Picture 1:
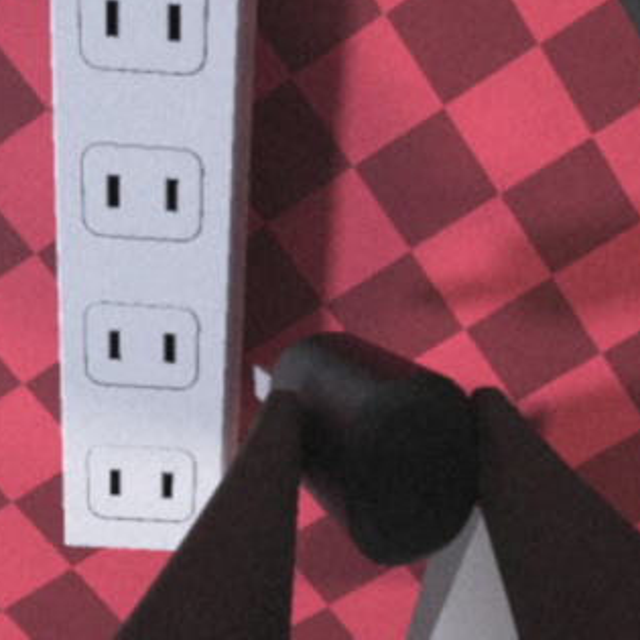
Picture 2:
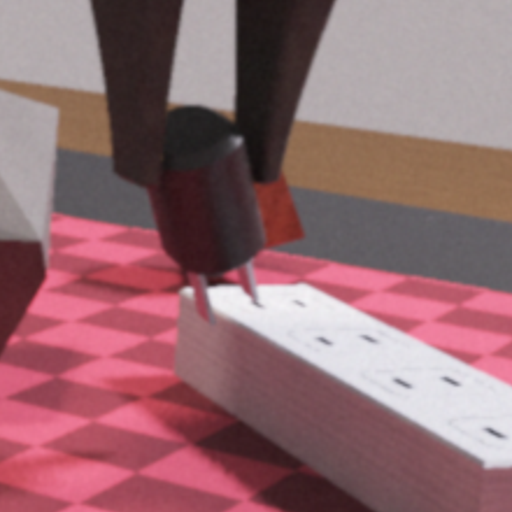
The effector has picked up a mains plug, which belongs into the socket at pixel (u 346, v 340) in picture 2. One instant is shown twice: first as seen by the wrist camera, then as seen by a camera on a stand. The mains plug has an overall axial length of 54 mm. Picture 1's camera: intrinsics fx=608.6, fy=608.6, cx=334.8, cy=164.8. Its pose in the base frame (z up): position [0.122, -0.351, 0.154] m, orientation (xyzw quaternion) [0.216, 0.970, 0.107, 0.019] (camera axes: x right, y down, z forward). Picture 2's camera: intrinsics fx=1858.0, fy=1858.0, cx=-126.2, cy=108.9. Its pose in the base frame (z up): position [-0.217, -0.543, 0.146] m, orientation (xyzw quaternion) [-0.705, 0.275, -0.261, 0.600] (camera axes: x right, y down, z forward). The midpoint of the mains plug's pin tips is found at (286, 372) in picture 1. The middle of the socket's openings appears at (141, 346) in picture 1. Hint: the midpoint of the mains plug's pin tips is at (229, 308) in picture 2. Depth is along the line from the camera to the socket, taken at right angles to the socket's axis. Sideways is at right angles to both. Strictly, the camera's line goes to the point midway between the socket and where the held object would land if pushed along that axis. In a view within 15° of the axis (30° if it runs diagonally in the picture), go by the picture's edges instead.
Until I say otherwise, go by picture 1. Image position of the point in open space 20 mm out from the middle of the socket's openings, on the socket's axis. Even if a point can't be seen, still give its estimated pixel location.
(111, 397)
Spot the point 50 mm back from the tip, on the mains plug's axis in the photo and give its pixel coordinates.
(410, 464)
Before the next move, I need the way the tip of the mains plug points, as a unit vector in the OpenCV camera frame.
[-0.43, 0.05, 0.90]
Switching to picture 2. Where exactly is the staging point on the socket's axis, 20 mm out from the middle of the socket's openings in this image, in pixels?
(352, 262)
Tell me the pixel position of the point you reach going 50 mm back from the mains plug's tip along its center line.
(189, 142)
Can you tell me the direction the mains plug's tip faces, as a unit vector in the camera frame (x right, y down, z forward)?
[0.28, 0.82, 0.49]
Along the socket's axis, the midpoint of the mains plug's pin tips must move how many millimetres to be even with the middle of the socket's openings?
9.7 mm
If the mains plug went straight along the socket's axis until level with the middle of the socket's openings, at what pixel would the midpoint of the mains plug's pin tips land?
(226, 346)
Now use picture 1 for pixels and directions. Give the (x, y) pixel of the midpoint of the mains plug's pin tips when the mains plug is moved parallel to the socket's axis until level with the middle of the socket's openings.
(289, 350)
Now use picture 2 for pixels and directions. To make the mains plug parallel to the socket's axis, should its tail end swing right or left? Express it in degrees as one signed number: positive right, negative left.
13
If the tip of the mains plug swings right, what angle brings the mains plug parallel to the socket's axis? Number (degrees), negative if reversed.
-13
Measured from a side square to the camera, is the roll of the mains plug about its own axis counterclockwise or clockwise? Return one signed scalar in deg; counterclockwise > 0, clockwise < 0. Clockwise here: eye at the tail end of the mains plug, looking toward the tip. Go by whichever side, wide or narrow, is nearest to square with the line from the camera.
24
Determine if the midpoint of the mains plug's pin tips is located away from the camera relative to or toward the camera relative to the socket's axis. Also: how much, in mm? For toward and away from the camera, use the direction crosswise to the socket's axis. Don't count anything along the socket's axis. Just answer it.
toward, 17.7 mm
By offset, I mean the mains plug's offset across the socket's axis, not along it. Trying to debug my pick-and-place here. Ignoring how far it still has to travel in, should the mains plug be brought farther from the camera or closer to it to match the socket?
Farther
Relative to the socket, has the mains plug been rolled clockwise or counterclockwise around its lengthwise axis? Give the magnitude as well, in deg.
counterclockwise, 5°
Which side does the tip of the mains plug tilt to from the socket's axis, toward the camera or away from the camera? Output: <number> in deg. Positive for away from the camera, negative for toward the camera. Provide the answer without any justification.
26
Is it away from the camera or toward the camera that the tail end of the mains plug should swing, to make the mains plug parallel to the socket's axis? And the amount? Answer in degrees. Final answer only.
away, 26°
